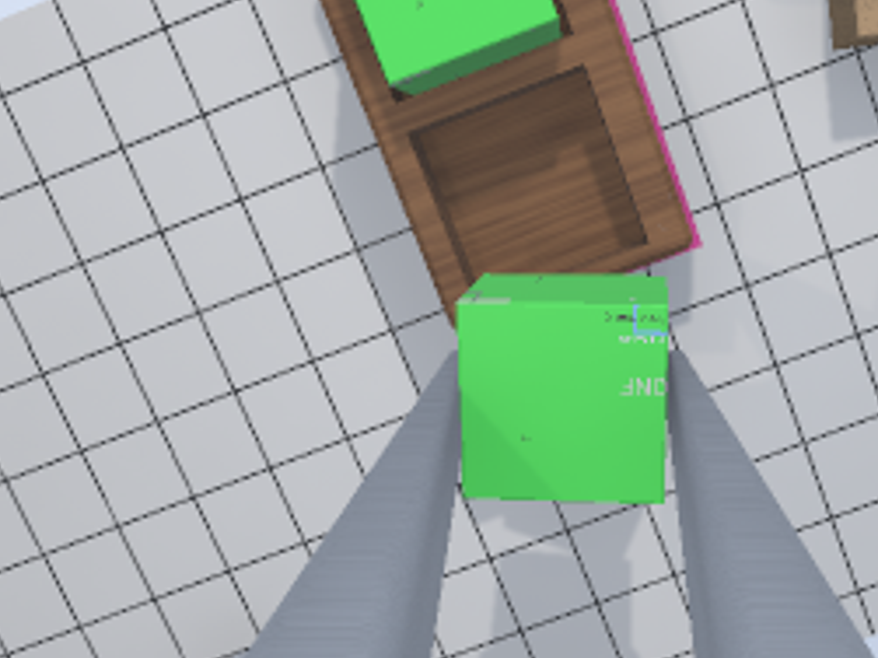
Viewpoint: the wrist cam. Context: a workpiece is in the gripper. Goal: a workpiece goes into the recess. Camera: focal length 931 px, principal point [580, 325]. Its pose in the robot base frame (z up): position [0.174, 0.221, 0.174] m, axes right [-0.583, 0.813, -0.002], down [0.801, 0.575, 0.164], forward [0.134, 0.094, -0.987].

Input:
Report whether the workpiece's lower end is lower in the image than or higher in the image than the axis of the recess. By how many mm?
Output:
Lower, 40 mm
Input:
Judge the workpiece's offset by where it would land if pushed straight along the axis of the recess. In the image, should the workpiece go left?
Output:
Yes
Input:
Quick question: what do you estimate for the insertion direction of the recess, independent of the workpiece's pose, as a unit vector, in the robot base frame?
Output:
[0.00, 0.00, -1.00]
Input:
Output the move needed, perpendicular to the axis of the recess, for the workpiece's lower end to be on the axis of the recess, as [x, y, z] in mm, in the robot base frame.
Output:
[-25.6, -32.6, 0.0]
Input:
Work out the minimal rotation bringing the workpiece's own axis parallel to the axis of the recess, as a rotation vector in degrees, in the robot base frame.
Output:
[-1, -6, 0]
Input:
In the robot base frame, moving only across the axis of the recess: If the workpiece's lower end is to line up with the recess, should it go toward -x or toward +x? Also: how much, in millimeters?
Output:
-x, 26 mm
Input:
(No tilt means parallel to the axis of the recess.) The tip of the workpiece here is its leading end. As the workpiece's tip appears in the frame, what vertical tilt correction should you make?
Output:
Tip tilted down
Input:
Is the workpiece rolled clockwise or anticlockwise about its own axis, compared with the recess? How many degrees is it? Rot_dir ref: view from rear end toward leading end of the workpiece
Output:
Clockwise, 21 degrees
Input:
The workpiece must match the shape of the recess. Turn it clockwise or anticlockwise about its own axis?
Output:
Anticlockwise
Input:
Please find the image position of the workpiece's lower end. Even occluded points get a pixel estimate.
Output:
[575, 362]
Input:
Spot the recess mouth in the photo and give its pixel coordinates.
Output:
[529, 188]
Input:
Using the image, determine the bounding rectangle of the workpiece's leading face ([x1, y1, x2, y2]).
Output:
[486, 275, 664, 447]
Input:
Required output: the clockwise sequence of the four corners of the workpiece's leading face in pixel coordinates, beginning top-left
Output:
[486, 275], [664, 277], [661, 447], [490, 442]
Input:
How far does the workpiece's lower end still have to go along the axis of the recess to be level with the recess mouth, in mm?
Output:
Can't tell exactly when looking along the axis: probably 5 to 29 mm. A look from the side would help.
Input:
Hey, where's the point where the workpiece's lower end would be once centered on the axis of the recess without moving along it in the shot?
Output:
[523, 190]
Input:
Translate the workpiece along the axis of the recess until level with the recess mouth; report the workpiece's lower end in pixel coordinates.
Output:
[575, 345]
